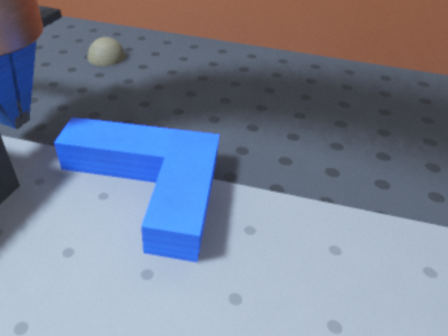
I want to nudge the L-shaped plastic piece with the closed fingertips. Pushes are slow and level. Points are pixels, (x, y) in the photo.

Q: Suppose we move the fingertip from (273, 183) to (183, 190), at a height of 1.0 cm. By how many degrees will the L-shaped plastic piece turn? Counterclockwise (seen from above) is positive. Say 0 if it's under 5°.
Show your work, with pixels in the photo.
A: In the photo, it goes mostly left.
The center of mass is at (151, 169).
The push's line passes below the center of mass.
Pushing left, below the center of mass, turns it clockwise.
Answer: -16
